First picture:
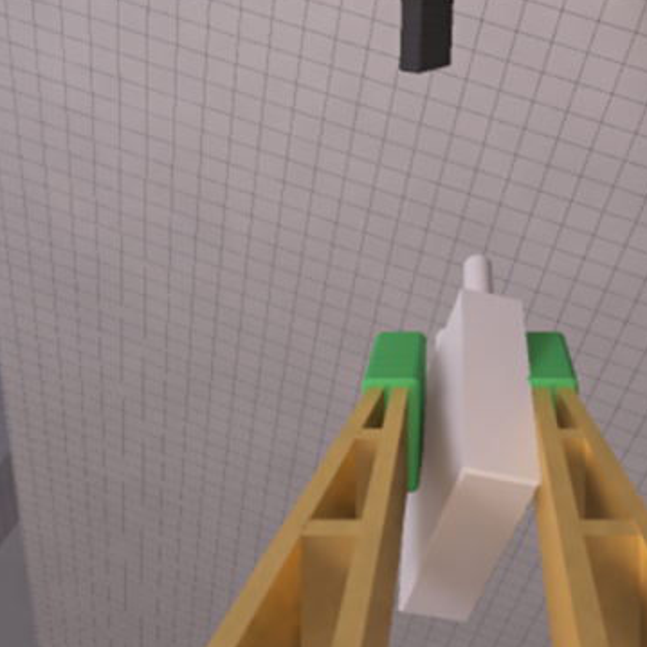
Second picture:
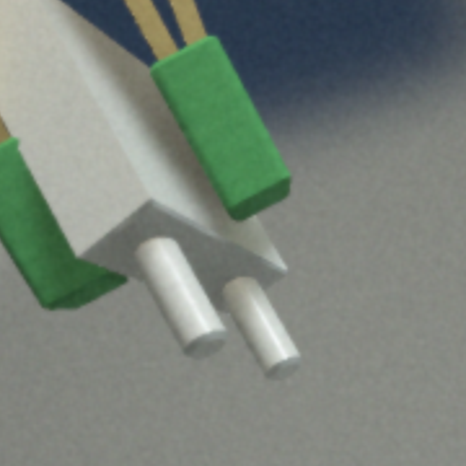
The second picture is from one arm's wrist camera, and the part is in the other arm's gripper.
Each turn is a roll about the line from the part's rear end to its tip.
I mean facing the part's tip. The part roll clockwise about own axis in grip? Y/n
no

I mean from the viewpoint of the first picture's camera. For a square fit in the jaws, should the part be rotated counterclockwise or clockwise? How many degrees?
counterclockwise, 17°

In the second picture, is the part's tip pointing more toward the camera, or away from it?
toward

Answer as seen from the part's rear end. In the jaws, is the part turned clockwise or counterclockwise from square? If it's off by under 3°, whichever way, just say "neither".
clockwise
